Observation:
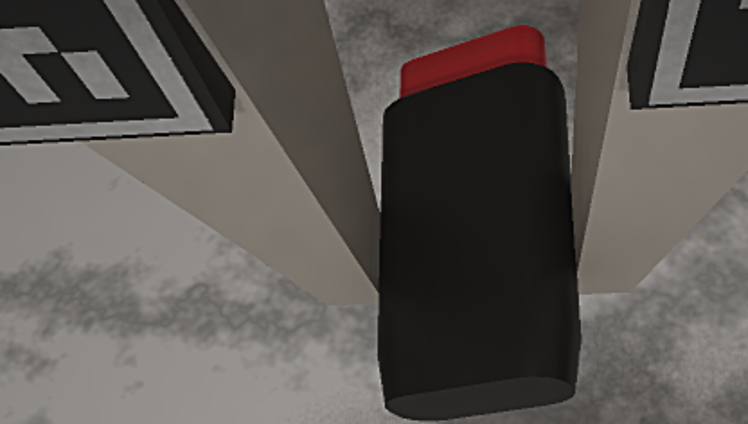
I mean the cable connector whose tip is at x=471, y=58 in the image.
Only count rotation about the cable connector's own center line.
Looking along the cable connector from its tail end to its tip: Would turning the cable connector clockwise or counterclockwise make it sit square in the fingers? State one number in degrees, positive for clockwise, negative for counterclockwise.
20
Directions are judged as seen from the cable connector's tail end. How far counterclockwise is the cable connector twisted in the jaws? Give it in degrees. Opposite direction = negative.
20
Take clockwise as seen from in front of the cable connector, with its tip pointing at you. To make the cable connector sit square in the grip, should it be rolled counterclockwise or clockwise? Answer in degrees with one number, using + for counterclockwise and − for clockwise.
20
